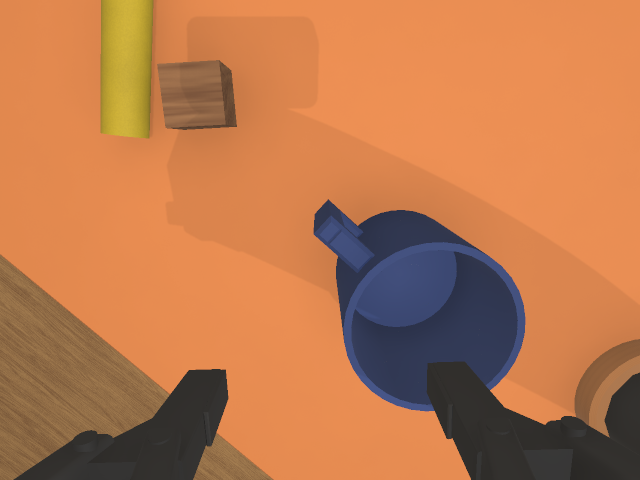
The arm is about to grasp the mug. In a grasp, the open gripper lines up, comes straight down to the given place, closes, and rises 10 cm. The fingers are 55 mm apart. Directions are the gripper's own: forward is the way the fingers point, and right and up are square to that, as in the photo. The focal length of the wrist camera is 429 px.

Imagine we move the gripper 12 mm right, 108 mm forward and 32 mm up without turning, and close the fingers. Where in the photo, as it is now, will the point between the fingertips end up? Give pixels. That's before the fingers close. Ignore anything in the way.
[345, 206]

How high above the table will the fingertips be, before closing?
58 mm

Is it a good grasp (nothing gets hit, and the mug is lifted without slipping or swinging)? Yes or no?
No

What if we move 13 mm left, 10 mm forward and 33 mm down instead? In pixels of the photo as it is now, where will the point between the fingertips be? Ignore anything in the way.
[288, 457]

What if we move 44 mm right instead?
[488, 375]
